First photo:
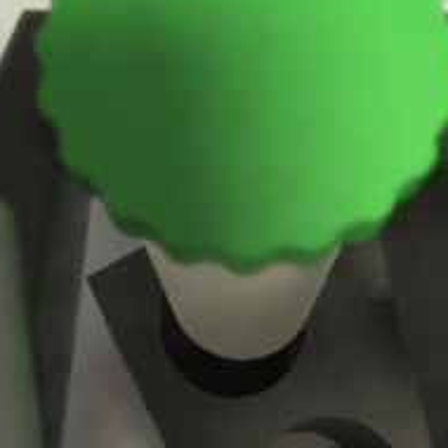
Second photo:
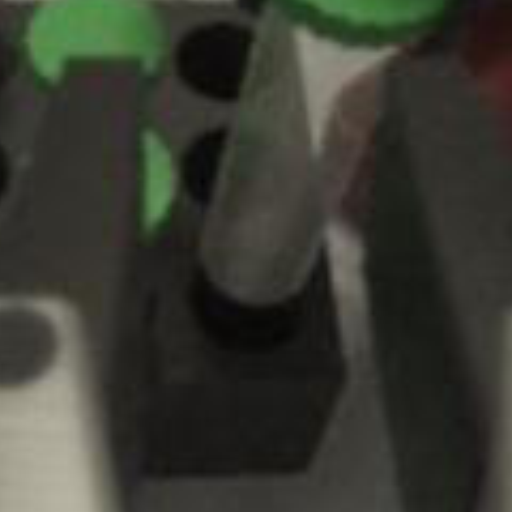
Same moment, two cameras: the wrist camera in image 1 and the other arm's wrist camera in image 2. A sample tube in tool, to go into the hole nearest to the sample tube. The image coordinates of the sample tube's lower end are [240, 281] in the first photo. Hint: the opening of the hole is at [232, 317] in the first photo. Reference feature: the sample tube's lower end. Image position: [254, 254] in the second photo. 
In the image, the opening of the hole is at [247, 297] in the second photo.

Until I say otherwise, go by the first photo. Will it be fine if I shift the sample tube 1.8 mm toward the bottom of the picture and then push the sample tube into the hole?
No. Swing the sample tube's top 3 degrees right, pivoting on its bottom. Then make that move, and push it straight in.

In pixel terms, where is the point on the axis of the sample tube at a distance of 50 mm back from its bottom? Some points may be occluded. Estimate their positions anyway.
[241, 209]

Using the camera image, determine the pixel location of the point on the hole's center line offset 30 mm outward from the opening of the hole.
[241, 285]

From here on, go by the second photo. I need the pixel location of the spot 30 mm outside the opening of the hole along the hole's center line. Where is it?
[261, 236]

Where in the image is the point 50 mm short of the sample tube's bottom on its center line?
[299, 127]

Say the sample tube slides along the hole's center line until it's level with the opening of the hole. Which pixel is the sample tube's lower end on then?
[243, 303]

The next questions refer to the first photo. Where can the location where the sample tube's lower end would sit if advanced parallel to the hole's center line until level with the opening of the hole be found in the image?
[233, 308]

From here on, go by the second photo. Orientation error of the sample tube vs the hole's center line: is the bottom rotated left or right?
left

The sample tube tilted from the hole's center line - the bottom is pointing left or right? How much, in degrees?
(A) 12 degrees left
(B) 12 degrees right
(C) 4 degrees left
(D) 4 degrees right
C

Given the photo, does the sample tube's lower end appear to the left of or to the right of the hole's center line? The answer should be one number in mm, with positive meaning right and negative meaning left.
-0.6

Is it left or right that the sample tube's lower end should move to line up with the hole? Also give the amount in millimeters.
right, 0.6 mm

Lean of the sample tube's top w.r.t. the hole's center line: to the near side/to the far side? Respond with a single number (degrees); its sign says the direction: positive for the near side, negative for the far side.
-1
